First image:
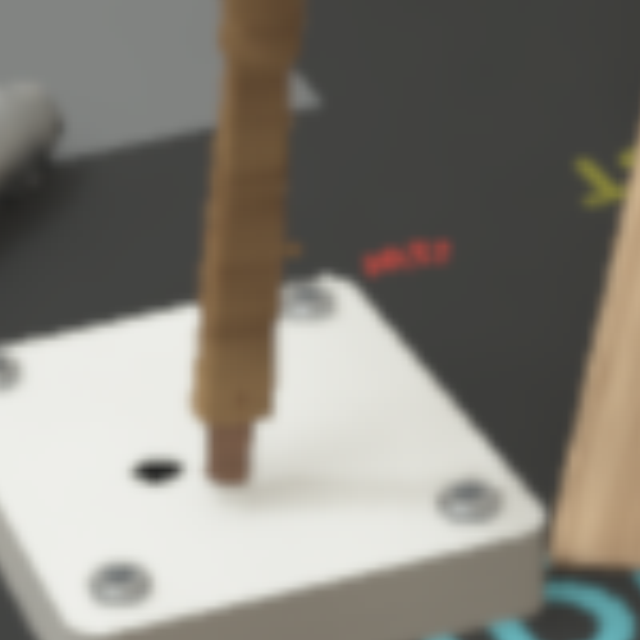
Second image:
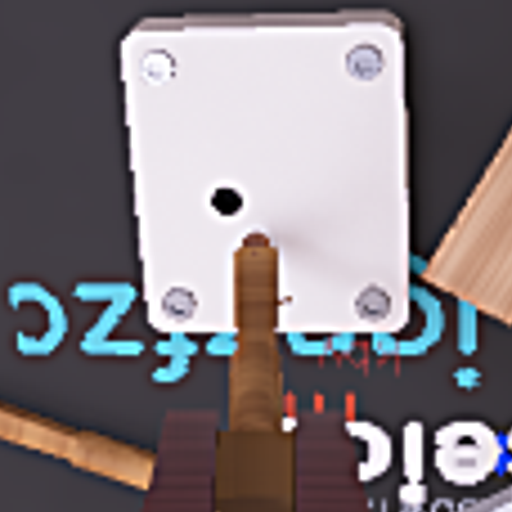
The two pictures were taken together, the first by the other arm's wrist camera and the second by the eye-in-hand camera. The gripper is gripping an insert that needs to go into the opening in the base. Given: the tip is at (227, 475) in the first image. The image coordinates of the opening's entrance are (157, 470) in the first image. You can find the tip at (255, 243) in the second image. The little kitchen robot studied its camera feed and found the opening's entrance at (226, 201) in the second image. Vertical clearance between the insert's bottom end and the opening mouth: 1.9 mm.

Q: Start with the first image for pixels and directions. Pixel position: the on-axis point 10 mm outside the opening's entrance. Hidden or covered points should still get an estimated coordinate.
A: (149, 372)

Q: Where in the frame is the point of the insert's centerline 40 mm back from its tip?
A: (259, 40)

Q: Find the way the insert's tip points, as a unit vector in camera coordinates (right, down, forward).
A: [-0.03, 0.85, 0.53]

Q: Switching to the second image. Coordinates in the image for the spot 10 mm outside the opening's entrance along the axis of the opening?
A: (217, 226)

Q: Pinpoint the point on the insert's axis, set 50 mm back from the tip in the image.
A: (255, 404)

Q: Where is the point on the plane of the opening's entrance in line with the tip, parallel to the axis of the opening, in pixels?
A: (257, 238)

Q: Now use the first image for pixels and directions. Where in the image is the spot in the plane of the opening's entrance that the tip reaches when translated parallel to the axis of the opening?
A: (228, 493)

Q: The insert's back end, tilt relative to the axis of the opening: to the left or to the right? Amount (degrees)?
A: right, 7°

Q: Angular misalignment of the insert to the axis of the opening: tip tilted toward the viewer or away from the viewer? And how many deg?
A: toward, 2°

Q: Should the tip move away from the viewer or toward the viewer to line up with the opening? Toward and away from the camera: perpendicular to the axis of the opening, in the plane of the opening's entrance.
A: away

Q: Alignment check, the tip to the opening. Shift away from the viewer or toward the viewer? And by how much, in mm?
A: away, 4.9 mm

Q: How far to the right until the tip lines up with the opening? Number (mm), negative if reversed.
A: -6.1

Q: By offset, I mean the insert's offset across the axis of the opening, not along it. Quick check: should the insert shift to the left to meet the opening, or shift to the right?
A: It should shift to the left.
